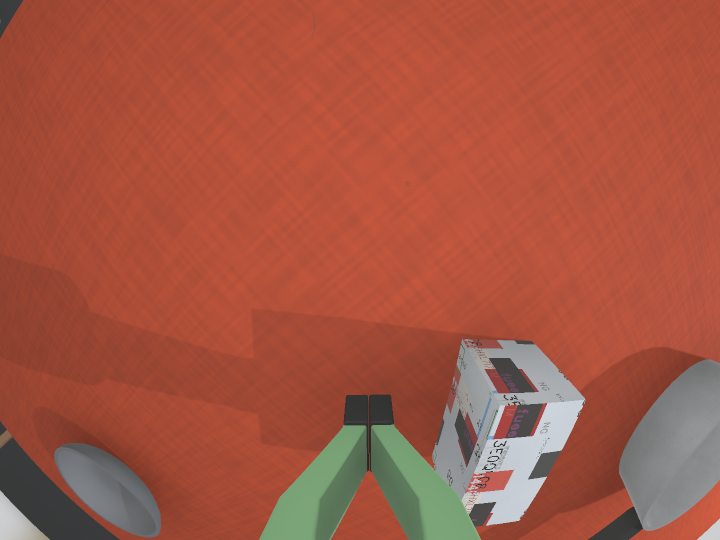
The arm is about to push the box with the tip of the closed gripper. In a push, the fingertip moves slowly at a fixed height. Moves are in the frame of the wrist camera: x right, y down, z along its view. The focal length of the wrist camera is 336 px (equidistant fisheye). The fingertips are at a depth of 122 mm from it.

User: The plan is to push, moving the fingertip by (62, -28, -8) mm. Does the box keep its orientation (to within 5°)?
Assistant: No.

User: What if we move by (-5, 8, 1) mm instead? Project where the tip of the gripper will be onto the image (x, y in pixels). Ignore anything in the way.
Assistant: (355, 437)

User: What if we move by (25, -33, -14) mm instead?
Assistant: (443, 347)

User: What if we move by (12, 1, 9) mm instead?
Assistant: (396, 413)

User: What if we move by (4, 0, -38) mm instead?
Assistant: (386, 475)

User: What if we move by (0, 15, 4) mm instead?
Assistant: (368, 447)

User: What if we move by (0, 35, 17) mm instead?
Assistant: (367, 470)
